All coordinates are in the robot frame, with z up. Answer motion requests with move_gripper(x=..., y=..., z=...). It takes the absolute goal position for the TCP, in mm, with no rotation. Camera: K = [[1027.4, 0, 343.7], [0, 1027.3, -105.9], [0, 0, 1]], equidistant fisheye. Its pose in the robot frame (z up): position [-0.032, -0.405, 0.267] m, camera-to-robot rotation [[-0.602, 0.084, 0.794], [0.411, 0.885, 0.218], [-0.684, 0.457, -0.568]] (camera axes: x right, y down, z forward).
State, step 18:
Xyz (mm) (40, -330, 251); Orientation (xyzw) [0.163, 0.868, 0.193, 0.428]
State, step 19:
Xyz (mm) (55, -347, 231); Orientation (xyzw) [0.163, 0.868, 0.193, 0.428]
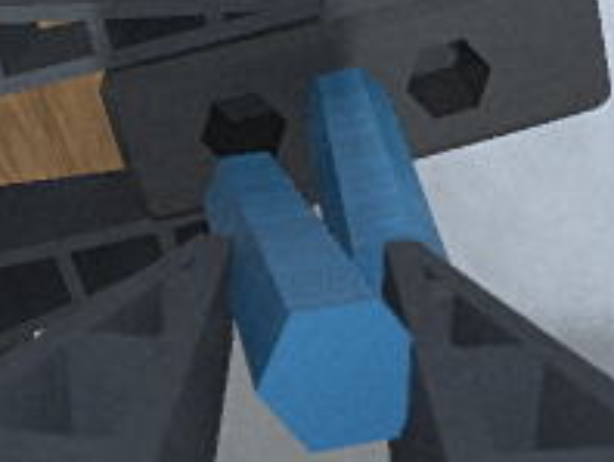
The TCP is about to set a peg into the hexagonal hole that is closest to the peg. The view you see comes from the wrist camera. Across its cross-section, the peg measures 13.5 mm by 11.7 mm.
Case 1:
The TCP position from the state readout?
(55, -347, 231)
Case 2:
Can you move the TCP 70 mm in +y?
move_gripper(x=55, y=-277, z=231)
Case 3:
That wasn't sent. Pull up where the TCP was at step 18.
(40, -330, 251)
